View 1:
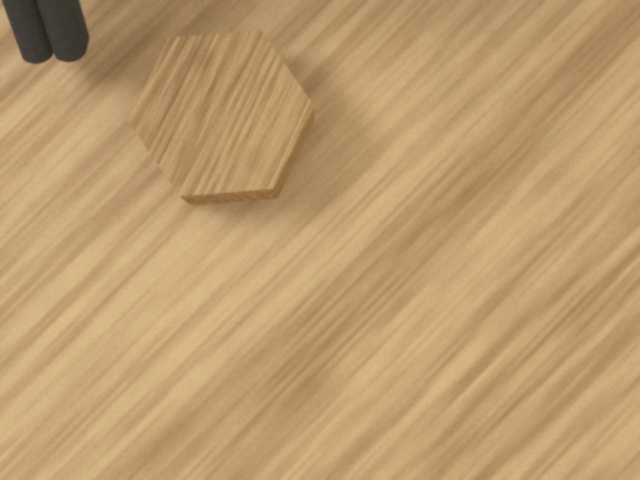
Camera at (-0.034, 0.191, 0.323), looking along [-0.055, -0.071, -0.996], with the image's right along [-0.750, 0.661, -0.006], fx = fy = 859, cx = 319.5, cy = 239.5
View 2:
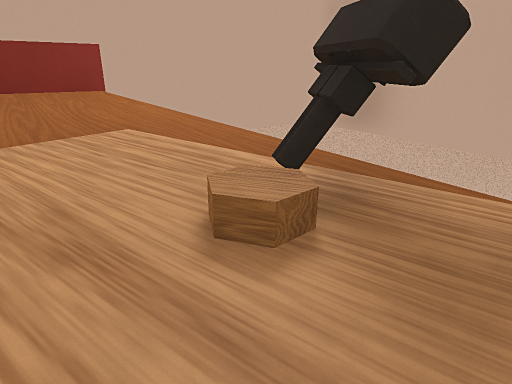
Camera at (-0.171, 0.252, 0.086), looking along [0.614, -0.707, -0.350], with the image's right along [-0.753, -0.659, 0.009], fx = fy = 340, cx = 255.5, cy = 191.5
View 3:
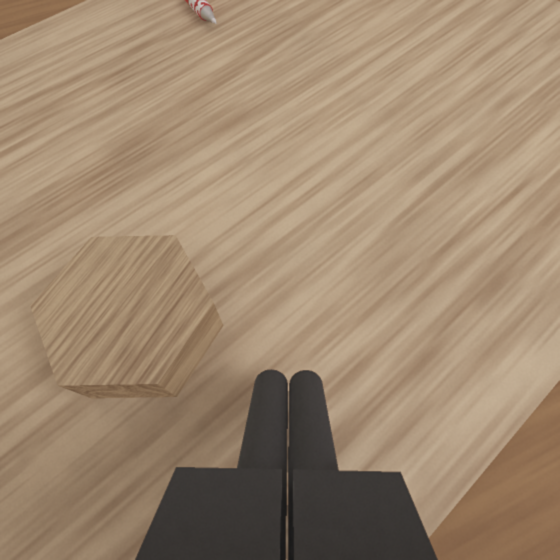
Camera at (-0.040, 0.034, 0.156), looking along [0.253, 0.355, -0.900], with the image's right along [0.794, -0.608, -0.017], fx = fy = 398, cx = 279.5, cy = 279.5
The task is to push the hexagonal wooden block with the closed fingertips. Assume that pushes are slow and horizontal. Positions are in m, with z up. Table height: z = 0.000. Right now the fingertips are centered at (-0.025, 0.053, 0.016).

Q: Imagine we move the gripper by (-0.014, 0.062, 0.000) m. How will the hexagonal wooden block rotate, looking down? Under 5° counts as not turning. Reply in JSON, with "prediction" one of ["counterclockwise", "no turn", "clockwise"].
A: {"prediction": "counterclockwise"}

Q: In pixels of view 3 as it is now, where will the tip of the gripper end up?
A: (163, 288)

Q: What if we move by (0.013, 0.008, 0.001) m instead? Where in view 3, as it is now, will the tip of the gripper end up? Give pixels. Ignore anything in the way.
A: (302, 351)

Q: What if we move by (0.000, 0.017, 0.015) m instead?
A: (255, 342)

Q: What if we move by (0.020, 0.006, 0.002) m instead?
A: (323, 344)

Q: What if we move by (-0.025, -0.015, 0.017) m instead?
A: (248, 484)

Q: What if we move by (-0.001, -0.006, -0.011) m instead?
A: (296, 414)
